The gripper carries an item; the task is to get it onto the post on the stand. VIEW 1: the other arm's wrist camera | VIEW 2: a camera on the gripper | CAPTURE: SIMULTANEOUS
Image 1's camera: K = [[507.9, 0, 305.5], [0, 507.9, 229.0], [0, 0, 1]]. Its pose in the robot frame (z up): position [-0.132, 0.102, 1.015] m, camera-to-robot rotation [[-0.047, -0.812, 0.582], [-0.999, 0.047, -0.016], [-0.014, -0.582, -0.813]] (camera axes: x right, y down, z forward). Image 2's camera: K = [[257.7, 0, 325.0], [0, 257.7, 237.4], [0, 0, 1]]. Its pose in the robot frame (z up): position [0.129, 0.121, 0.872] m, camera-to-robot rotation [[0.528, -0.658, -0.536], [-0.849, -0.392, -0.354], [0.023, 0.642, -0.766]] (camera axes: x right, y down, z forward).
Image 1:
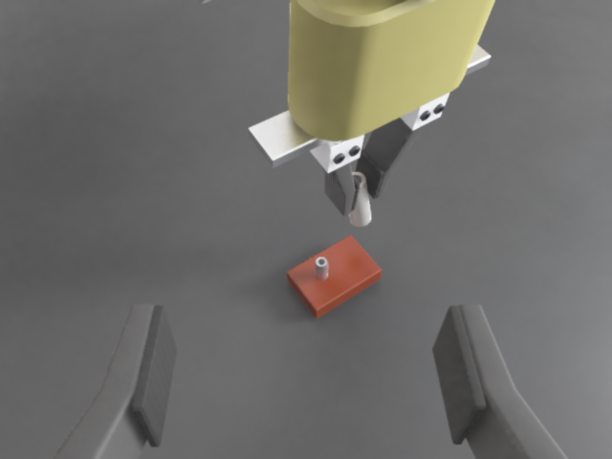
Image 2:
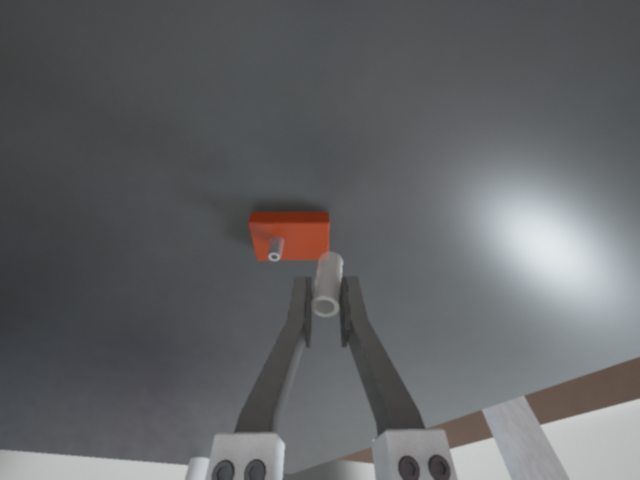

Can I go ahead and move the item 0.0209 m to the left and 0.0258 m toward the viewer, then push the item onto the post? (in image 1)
Not yet. Swing the item's back end 10° to the right, pivoting on its leading end. Then make that move, and guide it straight on.
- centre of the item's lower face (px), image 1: [360, 218]
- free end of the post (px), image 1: [321, 261]
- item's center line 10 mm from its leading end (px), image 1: [358, 207]
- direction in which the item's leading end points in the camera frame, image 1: [0.19, 0.61, 0.77]
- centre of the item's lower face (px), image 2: [330, 260]
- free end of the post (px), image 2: [274, 257]
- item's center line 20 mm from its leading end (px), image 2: [327, 286]
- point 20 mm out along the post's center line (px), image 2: [269, 283]
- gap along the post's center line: 0.0100 m
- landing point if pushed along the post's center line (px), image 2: [330, 248]
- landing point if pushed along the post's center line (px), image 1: [359, 228]
